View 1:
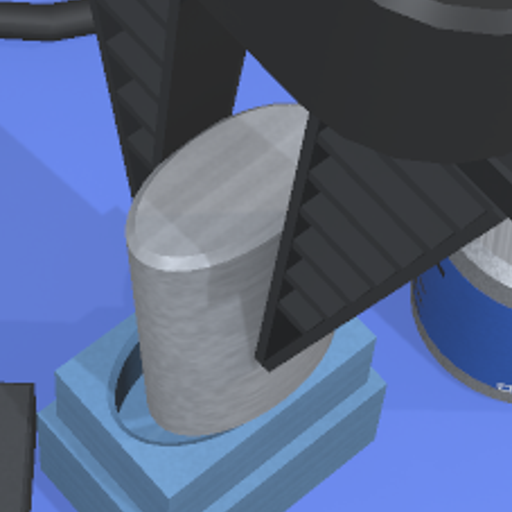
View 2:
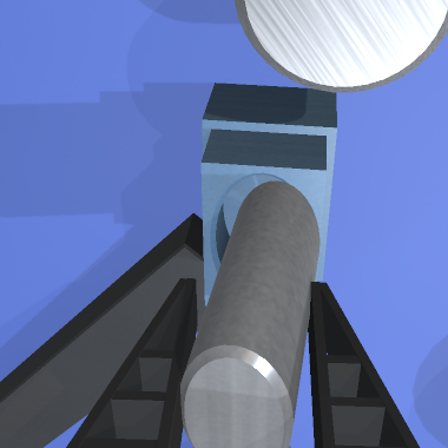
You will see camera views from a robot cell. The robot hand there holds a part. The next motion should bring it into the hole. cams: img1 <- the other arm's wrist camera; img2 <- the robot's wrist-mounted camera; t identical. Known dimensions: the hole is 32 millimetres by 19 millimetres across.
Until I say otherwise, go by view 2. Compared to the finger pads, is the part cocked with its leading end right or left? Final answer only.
right
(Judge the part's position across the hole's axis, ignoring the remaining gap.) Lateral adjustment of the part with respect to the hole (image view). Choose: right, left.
Left
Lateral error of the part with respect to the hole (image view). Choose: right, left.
Right
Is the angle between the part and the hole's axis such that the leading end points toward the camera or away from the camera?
toward
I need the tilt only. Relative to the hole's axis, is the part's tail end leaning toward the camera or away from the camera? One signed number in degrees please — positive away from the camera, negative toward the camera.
1.8
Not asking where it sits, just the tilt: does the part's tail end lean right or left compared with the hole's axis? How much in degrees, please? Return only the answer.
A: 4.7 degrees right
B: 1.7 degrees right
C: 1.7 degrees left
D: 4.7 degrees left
D
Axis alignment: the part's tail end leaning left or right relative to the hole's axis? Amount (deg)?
4.7 degrees left
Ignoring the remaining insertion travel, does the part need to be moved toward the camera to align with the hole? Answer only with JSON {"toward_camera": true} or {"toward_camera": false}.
{"toward_camera": false}
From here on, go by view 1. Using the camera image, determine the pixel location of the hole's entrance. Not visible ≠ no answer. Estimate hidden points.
(216, 353)
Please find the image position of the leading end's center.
(243, 359)
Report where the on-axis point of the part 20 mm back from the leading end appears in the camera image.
(238, 281)
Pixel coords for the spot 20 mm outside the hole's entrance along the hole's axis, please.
(222, 281)
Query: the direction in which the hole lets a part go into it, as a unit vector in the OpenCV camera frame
[-0.04, 0.54, 0.84]
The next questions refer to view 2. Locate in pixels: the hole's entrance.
(261, 243)
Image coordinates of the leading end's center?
(277, 240)
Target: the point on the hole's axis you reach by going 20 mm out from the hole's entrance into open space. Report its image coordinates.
(251, 313)
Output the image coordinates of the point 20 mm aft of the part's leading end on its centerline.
(260, 311)
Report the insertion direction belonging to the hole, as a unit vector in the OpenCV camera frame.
[0.09, -0.52, 0.85]
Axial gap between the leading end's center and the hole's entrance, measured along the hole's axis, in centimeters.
0.1 cm
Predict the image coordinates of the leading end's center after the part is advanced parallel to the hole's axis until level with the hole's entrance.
(277, 237)
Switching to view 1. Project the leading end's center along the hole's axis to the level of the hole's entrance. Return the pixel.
(243, 362)
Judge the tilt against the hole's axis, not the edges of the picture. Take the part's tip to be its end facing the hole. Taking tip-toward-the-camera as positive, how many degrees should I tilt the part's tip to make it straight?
-2.3 degrees
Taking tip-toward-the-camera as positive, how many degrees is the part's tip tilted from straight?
2.3 degrees
